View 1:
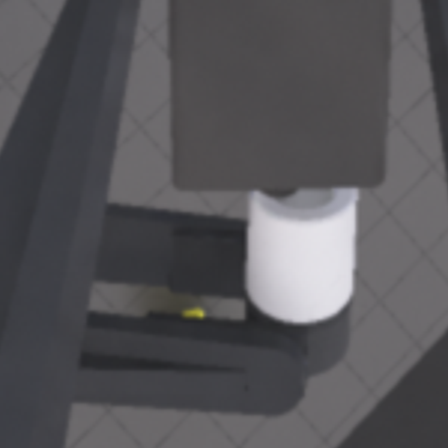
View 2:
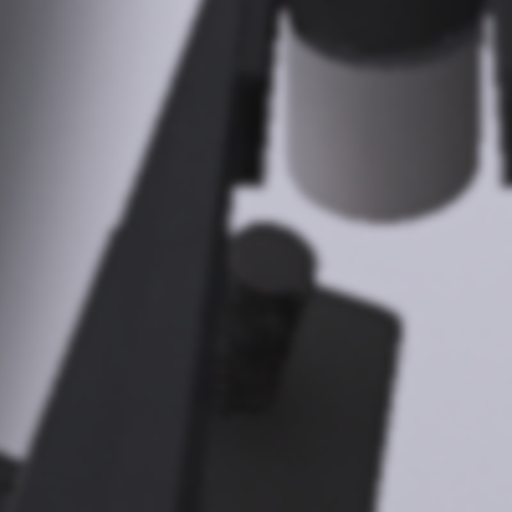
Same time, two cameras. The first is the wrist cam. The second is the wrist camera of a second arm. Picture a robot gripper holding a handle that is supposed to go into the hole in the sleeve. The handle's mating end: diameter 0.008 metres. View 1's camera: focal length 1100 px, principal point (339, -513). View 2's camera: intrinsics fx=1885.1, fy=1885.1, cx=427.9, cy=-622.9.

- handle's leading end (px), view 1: (279, 175)
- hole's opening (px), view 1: (303, 186)
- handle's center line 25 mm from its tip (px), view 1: (280, 33)
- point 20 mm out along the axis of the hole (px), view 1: (309, 54)
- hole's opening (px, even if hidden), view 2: (383, 158)
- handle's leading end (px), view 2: (275, 253)
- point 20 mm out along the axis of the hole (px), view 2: (381, 356)
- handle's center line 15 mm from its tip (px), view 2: (225, 396)
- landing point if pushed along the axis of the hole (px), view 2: (274, 182)
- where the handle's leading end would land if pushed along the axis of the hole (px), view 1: (277, 223)
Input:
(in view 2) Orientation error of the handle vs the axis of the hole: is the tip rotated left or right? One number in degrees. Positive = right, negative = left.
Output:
16
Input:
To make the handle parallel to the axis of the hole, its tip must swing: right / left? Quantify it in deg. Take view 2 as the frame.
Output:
left, 16°
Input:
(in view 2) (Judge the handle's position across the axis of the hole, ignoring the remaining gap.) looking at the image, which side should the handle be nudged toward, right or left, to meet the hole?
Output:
right
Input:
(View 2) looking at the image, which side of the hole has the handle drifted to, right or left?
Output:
left
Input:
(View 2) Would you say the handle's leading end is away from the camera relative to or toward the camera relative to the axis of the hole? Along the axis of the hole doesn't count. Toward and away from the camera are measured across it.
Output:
toward
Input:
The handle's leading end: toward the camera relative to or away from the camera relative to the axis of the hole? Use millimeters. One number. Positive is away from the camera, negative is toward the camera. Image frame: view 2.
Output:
-2.6
